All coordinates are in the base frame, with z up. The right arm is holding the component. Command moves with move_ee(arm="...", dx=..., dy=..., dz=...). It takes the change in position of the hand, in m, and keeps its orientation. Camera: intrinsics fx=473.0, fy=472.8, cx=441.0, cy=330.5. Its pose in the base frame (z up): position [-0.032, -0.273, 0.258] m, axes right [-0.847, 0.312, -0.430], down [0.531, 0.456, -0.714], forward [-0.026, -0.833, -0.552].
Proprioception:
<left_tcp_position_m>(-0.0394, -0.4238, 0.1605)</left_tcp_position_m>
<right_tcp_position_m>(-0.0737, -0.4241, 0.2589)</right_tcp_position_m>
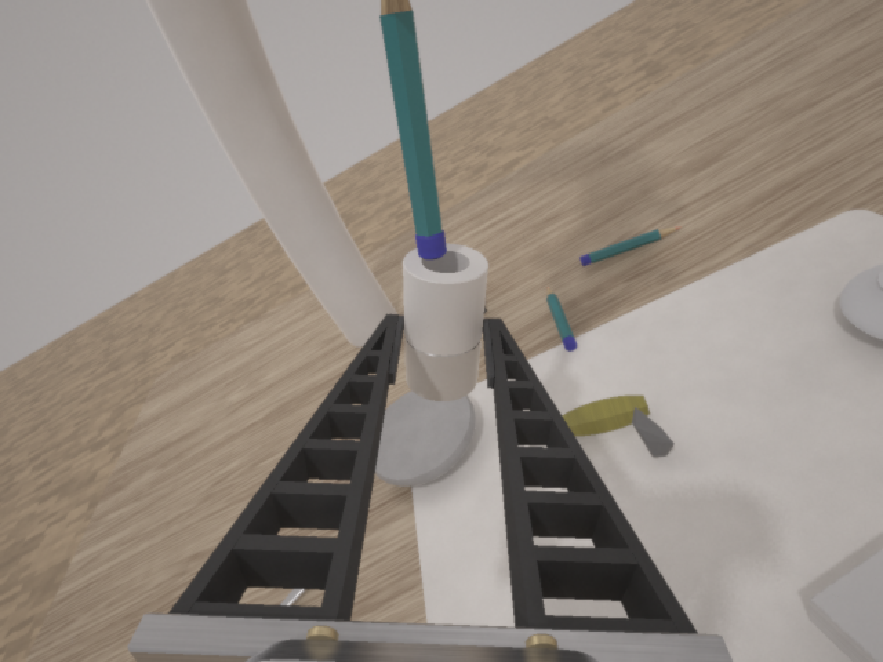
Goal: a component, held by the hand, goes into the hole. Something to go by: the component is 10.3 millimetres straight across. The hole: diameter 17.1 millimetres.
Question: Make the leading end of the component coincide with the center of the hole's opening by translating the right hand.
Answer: move_ee(arm="right", dx=-0.0024, dy=0.0042, dz=-0.0027)
